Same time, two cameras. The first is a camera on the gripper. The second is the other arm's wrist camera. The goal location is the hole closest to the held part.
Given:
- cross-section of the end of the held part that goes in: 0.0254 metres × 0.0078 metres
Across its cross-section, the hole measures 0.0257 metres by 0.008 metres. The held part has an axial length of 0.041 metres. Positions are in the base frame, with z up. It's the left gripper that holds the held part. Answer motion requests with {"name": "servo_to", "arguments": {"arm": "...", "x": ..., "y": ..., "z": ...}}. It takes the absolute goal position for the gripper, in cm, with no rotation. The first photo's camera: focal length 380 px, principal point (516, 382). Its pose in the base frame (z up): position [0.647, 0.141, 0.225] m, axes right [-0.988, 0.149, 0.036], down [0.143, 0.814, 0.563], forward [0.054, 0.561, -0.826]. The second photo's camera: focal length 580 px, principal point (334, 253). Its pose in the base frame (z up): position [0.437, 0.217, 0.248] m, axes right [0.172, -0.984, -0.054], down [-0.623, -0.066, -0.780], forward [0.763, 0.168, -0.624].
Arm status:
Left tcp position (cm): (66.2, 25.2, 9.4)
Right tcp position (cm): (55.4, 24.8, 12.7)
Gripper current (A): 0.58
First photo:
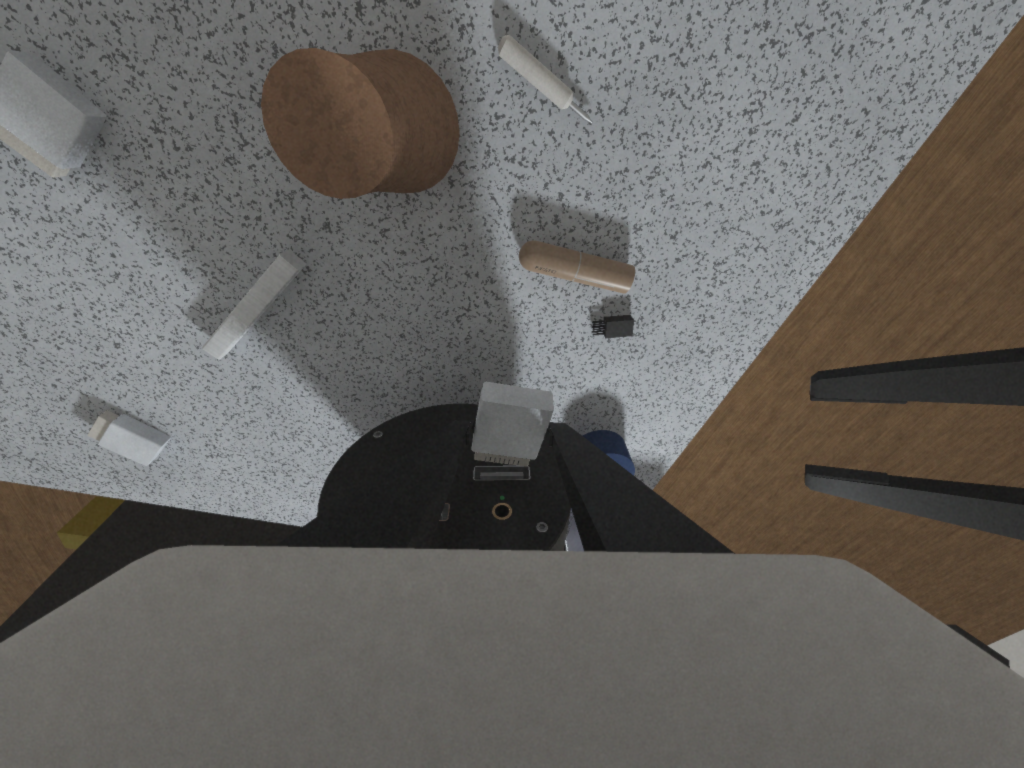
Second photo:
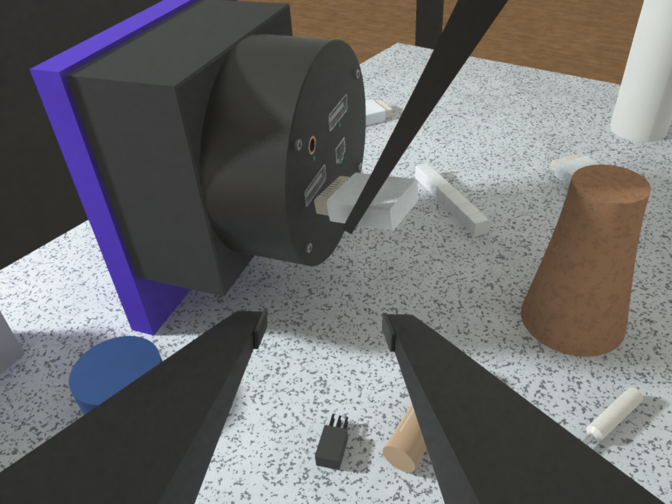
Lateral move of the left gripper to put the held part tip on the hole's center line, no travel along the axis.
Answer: {"name": "servo_to", "arguments": {"arm": "left", "x": 66.2, "y": 25.2, "z": 9.8}}
